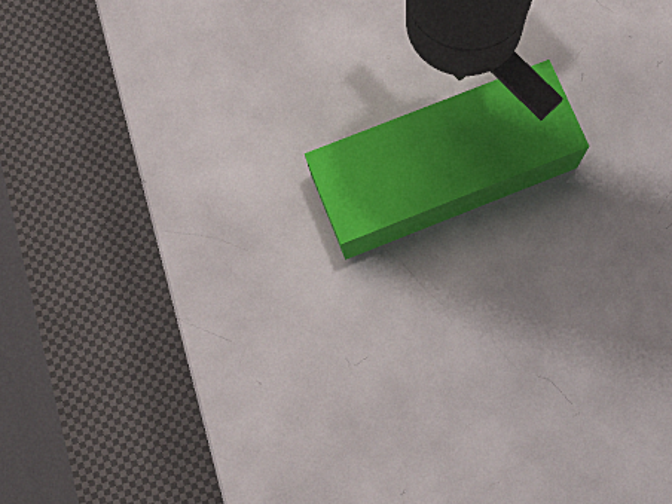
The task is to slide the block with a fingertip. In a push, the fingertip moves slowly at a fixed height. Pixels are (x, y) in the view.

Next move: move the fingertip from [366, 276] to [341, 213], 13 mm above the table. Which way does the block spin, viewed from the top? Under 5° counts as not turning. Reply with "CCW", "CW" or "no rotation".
CW
